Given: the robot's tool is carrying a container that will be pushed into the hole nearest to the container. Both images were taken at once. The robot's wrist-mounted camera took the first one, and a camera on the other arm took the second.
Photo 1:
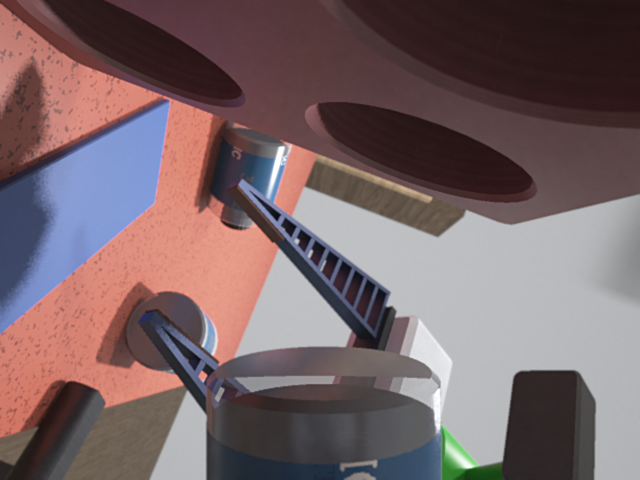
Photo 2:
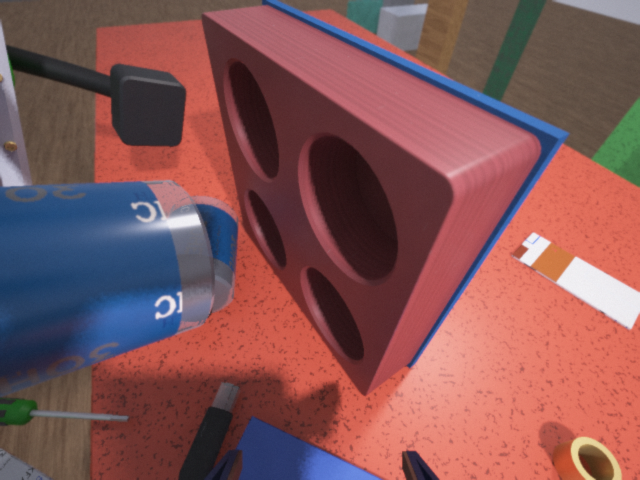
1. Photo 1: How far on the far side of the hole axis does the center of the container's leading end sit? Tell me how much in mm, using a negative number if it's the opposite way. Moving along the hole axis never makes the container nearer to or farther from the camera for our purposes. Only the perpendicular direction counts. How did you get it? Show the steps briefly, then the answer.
Photo 1: leading end at (323, 367), hole at (415, 158)
Photo 2: leading end at (183, 254), hole at (340, 214)
Let g be the gap along the axis, d the offset away from photo 1's camera, and s the offset to the right in photo 1
s ≈ -3.0 mm
In photo 1 it looks 54.4 mm out along the axis: 0.97 g + 0.25 d = 54.4
In photo 2 it looks -10.9 mm across the axis (down is positive): 0.73 d - 0.69 s = -10.9
Solving: g = 60.7 mm, d = -17.8 mm
Final answer: -17.8

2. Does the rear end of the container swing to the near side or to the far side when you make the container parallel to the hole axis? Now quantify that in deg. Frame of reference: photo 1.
near side, 5°

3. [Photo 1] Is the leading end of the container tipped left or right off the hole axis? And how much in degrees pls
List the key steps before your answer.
Leading end at (323, 367)
20 mm back along its center line: (323, 450)
If it were straight, that would be at (293, 446)
The difference has a component of 29.4 px right
At about 4.16 px/mm, that's 29.4 / 4.16 = 7.1 mm
Its rear end leans asin(7.1 / 20) = 21° that way, so its leading end points left
Final answer: left, 21°
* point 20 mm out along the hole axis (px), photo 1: (390, 224)
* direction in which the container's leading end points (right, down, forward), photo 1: [0.00, -1.00, 0.00]
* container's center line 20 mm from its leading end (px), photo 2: (124, 265)
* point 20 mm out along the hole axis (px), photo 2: (299, 232)
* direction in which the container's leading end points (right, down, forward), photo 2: [0.73, -0.17, 0.66]
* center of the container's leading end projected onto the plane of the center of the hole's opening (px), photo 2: (316, 198)
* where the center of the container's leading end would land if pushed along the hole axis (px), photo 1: (411, 136)

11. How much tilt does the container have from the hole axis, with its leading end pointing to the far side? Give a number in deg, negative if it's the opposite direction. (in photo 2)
18

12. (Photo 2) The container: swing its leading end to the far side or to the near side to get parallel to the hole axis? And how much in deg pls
near side, 18°

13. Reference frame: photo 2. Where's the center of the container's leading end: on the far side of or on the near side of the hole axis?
far side

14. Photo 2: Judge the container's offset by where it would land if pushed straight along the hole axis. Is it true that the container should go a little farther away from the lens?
No
